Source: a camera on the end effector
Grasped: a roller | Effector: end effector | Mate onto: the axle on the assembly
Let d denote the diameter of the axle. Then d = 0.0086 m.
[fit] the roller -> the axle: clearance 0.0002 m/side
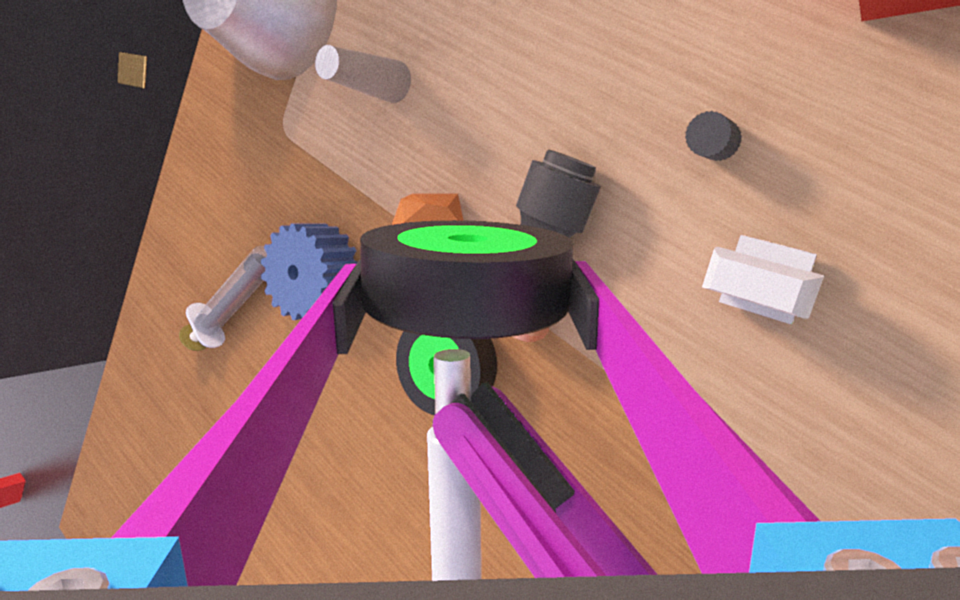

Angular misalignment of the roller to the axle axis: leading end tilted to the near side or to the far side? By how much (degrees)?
Far side, 0.8°
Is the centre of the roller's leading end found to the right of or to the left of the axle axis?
Right
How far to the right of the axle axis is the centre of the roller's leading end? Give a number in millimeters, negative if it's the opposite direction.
3.5
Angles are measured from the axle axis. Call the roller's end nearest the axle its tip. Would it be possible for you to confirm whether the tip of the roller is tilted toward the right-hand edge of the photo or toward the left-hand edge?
It is tilted toward the left-hand edge.
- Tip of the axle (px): (451, 355)
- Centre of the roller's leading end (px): (465, 305)
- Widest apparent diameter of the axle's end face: 36 px
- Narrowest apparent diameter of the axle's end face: 13 px
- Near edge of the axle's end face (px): (451, 361)
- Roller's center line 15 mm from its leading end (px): (467, 241)
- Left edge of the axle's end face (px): (433, 355)
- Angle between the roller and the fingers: 91.4°
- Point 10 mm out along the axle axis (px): (451, 314)
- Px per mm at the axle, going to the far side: 1.5
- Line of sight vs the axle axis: 69.2°
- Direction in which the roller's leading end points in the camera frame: [-0.03, 0.96, 0.29]
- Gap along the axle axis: 12.3 mm
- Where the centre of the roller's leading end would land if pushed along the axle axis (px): (466, 355)
